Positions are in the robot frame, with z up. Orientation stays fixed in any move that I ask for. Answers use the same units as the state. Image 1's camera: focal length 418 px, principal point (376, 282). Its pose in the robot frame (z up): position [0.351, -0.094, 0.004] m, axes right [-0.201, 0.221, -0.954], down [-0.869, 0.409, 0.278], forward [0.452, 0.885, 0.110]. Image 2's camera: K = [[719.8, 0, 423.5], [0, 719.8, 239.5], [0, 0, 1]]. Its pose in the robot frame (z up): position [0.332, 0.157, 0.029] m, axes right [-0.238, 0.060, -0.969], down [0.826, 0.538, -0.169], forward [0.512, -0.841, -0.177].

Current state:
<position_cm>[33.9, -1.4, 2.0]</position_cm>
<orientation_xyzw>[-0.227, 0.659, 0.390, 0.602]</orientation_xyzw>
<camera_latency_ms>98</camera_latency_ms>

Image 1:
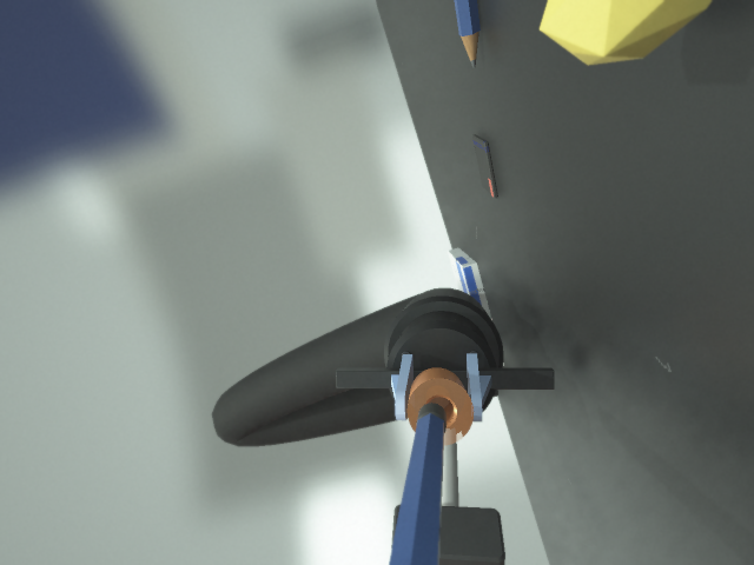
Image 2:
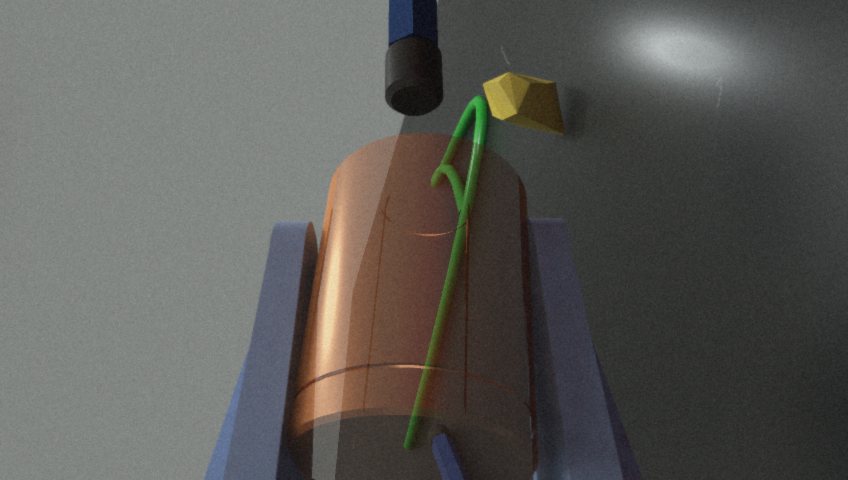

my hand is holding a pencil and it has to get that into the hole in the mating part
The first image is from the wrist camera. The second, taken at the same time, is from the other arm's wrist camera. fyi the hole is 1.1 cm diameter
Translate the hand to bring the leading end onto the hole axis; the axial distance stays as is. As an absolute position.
[33.4, -1.2, 1.8]
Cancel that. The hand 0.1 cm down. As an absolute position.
[33.9, -1.4, 1.9]
